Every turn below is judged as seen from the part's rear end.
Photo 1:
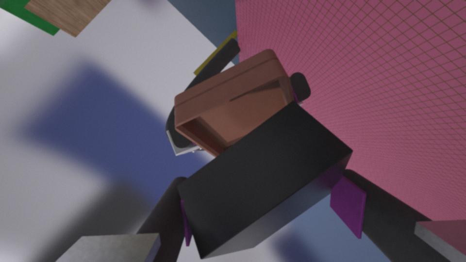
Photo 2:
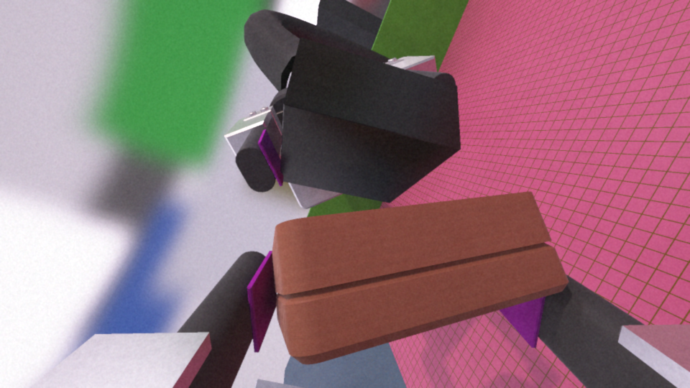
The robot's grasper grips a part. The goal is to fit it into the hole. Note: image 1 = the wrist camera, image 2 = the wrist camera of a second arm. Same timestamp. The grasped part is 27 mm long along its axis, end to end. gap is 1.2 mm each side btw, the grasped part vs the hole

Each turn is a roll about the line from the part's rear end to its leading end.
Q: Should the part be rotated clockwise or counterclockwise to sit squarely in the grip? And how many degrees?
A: clockwise, 23°
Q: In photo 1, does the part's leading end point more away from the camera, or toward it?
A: away
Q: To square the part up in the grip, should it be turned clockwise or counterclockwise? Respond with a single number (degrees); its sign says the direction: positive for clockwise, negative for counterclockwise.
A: +23
